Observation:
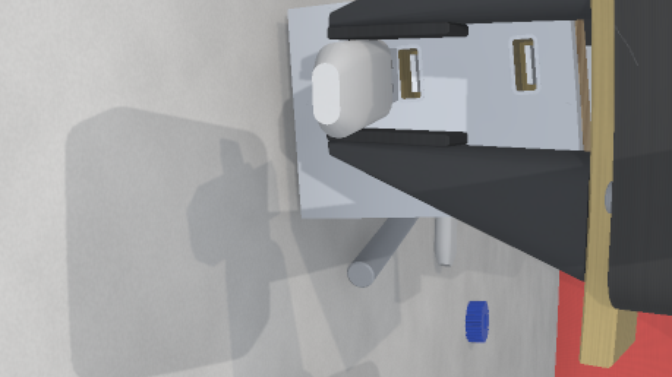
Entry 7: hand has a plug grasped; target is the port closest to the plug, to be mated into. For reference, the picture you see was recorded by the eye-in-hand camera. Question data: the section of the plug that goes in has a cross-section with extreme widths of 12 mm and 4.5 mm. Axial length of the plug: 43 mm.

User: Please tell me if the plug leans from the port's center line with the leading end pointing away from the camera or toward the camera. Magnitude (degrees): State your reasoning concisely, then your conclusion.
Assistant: If it were straight, the plug would be seen about 18° from end-on
It's seen about 15° from end-on
Its back end leans 18 - 15 = 3° toward the camera, so its leading end points away from the camera
Final answer: away, 3 deg
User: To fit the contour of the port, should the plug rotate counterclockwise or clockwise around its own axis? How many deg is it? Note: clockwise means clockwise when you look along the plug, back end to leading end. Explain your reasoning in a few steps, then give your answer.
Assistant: Across its leading end, its midline runs from (387,48) to (389,100)
Matched to the port, that would run from (385,48) to (391,100)
So it's rolled about 4° clockwise
Final answer: counterclockwise, 4 deg
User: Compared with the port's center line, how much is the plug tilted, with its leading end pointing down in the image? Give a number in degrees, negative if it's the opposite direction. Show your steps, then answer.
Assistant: Leading end at (388,74)
30 mm back along its center line: (348,87)
If it were straight, that would be at (340,72)
The difference has a component of 14.2 px down in the image
At about 5.26 px/mm, that's 14.2 / 5.26 = 2.7 mm
Its back end leans asin(2.7 / 30) = 5° that way, so its leading end points up in the image
Final answer: -5
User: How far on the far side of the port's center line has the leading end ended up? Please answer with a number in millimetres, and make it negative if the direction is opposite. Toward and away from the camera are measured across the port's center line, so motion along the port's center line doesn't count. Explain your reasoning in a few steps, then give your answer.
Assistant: Leading end at (388,74), port at (409,73)
Gap along the axis ≈ 21.9 mm
Pushed straight in, it lands at (415,75)
Its miss has a component of 5.7 px toward the camera
Scale that way ≈ 3.78 px/mm
Offset = 5.7 / 3.78 = 1.5 mm
Final answer: -1.5
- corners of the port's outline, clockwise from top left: (397,49), (417,47), (421,97), (401,99)
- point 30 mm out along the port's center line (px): (370,71)
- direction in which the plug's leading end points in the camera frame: [0.33, -0.12, 0.94]
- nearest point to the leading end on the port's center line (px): (382,72)
